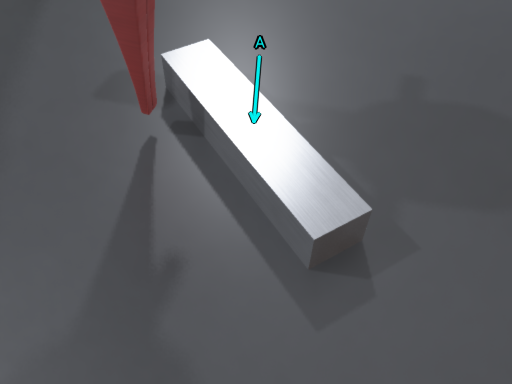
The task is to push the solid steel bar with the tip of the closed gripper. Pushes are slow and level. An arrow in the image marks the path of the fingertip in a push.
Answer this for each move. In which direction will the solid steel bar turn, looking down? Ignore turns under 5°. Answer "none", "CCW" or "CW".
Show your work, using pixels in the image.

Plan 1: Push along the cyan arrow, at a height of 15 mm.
Center of mass: [251, 137]
Path: [259, 56] to [254, 121]
Looking along the push, its line passes 1 mm left of the center of mass.
The fingertip meets that side 56° from head-on, so it slides along it, and the force ends up right of the center of mass.
That turns it counterclockwise.
Answer: CCW
